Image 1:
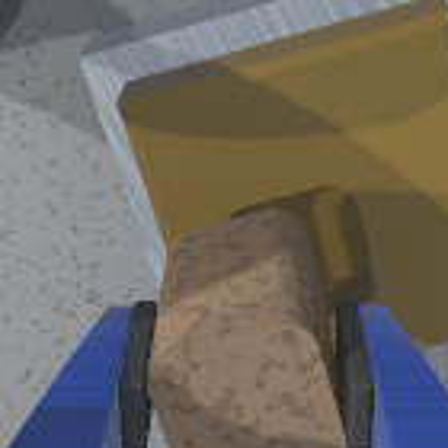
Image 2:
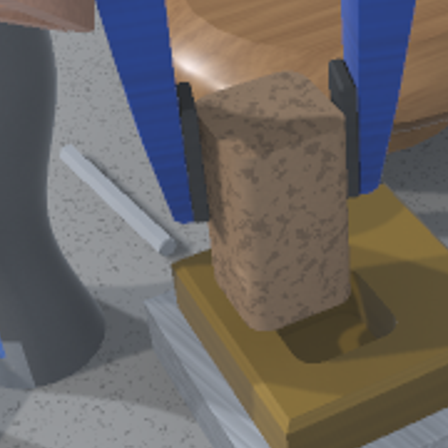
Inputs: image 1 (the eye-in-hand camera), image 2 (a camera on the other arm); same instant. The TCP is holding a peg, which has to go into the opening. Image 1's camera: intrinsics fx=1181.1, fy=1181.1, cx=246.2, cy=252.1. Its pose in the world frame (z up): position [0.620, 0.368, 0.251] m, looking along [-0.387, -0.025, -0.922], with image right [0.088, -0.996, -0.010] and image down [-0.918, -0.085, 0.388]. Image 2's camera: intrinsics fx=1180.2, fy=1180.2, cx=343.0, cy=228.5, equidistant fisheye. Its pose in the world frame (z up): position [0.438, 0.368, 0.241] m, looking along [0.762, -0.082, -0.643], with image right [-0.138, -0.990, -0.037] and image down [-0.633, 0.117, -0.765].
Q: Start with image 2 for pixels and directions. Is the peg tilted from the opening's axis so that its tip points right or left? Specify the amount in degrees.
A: left, 1°
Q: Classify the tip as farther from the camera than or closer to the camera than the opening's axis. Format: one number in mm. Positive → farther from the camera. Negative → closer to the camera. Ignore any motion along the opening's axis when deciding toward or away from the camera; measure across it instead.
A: -0.8
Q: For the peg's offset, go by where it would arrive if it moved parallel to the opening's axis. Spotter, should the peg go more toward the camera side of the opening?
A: No
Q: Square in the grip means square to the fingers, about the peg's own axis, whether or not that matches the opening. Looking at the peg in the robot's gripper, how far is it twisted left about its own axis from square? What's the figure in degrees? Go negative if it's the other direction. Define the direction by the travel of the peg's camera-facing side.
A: -16
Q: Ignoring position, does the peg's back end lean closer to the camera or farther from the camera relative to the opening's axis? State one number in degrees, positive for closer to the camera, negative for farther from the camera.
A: 0
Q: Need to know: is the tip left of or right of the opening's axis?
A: left
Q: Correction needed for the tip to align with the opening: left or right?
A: right
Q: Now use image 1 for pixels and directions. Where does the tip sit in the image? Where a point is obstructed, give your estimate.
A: (247, 283)
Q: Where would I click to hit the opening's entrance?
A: (300, 258)
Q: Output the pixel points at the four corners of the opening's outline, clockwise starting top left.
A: (215, 214), (350, 178), (383, 301), (253, 334)
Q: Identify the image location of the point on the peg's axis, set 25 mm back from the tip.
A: (247, 389)
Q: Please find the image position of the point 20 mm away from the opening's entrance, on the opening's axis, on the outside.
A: (306, 332)
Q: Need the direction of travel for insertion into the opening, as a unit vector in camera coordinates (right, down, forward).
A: [0.01, -0.39, 0.92]
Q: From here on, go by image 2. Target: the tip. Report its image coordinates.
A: (282, 283)
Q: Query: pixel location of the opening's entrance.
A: (328, 314)
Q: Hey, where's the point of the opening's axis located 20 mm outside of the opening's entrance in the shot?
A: (321, 210)
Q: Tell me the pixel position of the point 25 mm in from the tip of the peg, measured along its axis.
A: (270, 141)
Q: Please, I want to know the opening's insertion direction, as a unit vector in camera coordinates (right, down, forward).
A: [0.04, 0.77, 0.64]
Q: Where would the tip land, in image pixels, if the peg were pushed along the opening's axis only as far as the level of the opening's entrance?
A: (285, 321)
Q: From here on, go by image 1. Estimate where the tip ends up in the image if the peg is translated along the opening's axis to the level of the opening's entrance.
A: (248, 257)
